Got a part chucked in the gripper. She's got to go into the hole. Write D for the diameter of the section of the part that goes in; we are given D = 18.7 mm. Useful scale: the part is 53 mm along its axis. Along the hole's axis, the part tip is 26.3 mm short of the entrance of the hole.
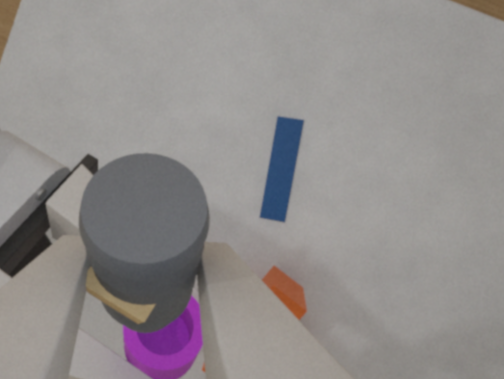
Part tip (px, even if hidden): (146, 298)
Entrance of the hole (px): (164, 325)
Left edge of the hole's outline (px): (136, 321)
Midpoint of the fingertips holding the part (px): (145, 247)
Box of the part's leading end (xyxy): [114, 268, 178, 331]
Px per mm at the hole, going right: 3.0
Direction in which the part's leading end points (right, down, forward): [-0.07, 0.53, 0.84]
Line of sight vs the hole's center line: 17°
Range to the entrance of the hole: 14.9 cm
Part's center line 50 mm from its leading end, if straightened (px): (153, 202)
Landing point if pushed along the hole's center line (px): (144, 327)

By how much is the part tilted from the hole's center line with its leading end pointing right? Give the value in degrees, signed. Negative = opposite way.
+1

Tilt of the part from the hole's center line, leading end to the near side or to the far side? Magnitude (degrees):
Far side, 3°

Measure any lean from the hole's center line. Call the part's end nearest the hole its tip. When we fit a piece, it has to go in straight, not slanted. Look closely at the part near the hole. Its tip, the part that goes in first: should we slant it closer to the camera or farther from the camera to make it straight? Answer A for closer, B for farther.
A

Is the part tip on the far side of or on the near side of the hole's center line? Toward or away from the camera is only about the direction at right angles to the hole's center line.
Near side

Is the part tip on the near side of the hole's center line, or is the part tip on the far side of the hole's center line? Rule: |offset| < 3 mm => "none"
none
